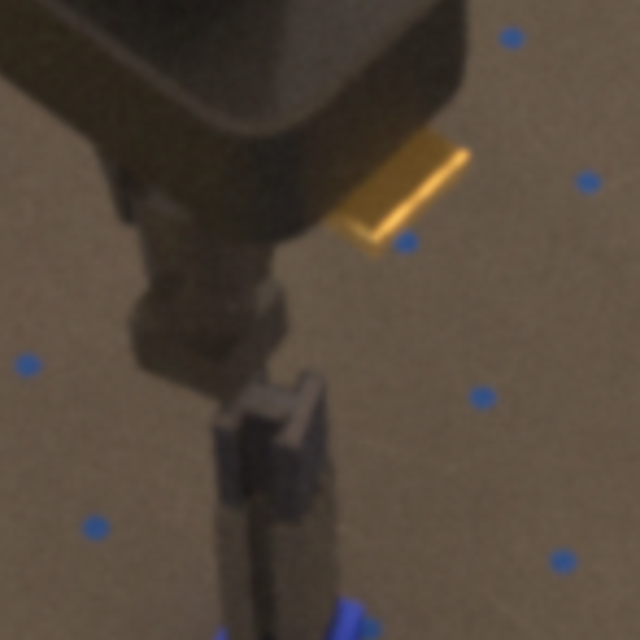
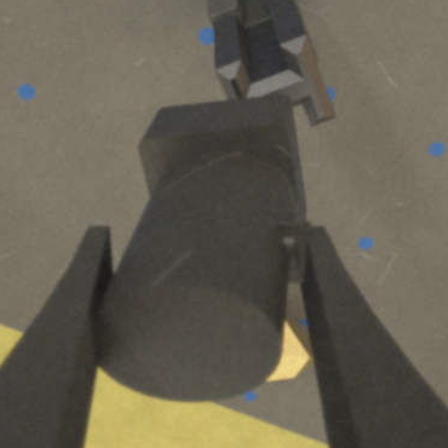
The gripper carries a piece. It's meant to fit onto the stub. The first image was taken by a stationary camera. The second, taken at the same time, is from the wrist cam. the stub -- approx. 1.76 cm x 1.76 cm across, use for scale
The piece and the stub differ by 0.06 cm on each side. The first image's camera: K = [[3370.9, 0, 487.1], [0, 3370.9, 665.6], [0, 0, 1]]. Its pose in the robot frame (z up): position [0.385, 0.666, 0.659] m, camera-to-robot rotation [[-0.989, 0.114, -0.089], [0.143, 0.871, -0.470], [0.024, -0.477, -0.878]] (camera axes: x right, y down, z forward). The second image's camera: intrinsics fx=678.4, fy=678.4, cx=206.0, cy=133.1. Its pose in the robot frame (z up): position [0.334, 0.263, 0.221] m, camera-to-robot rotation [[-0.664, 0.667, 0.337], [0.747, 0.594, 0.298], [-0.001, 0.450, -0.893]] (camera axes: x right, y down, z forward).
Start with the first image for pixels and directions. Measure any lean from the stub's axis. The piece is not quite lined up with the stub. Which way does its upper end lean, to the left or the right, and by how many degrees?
To the left, 4.4°
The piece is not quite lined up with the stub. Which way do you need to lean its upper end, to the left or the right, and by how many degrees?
To the right, 4.4°
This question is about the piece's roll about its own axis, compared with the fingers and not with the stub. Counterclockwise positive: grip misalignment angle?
+10.3°
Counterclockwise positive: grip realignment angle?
-10.3°
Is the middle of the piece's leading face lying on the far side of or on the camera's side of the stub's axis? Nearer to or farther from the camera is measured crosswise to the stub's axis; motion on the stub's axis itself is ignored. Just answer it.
far side
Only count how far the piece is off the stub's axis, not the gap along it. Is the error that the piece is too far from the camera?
Yes
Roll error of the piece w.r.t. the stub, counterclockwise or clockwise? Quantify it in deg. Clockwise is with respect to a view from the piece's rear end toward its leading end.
12.2° clockwise
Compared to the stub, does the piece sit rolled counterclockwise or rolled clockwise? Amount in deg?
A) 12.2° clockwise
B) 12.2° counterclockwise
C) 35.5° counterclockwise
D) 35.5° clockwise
A
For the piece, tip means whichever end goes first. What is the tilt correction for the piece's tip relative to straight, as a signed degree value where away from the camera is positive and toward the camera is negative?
+8.2°
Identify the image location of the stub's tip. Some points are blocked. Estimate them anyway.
[268, 394]
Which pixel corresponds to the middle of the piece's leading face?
[213, 347]
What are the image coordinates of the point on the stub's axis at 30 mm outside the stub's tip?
[263, 306]
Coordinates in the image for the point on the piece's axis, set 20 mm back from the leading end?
[199, 276]
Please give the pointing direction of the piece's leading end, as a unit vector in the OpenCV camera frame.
[0.07, 0.59, 0.80]
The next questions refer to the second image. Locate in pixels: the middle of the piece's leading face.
[232, 161]
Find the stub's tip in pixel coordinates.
[277, 98]
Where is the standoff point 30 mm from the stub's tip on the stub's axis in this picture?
[297, 183]
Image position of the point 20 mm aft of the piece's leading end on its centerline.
[215, 224]
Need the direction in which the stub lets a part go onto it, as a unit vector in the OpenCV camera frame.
[0.00, -0.45, 0.89]
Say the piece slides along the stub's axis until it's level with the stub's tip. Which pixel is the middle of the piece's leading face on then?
[230, 125]
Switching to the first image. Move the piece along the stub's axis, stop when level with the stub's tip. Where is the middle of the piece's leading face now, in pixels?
[217, 387]
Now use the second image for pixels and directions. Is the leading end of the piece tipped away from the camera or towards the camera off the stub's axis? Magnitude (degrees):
4.0° away
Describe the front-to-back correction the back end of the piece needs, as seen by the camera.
Leaning away from the camera
